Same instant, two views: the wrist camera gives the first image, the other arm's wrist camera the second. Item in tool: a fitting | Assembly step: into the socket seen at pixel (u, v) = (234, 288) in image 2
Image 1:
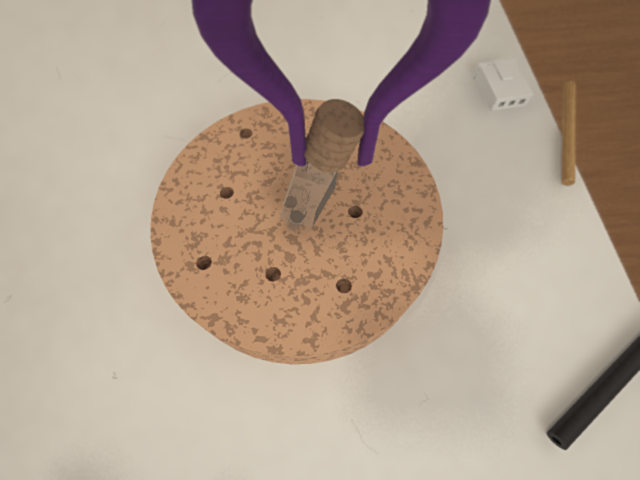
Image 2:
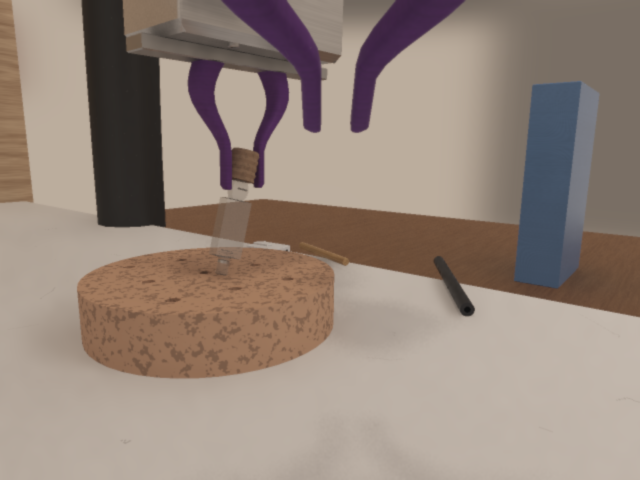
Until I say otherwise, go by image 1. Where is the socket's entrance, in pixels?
(272, 273)

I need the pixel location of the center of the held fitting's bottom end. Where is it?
(293, 224)

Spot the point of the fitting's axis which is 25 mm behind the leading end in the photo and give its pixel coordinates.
(308, 191)

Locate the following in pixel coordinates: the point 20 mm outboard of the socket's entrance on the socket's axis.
(265, 252)

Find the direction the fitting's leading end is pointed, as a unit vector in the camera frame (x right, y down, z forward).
[-0.27, 0.39, 0.88]

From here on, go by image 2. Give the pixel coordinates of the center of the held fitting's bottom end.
(221, 274)

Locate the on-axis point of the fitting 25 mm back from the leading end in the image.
(231, 223)

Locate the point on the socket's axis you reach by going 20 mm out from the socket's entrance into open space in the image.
(233, 243)

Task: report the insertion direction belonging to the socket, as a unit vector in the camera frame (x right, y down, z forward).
[-0.01, 0.98, 0.19]

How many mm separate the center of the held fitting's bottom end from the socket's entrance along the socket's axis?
1 mm

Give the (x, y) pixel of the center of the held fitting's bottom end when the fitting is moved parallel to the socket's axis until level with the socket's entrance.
(221, 276)

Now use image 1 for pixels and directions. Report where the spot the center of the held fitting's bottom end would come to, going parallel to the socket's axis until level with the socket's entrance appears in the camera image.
(293, 225)

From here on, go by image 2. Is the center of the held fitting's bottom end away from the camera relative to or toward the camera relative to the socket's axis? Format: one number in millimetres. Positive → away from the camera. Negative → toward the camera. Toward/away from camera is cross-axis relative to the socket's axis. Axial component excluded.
+21

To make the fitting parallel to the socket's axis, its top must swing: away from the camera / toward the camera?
toward

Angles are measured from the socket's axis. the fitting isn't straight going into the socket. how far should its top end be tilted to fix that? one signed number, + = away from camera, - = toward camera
-9°

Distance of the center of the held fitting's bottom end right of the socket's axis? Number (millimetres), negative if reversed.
-6

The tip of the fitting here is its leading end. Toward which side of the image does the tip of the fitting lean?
Left
